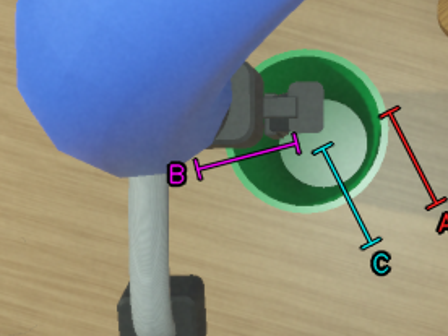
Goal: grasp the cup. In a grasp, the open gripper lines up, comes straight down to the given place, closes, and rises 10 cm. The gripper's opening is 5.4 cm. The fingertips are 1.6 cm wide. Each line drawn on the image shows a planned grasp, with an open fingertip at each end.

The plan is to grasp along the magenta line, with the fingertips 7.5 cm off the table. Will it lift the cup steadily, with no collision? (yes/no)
yes
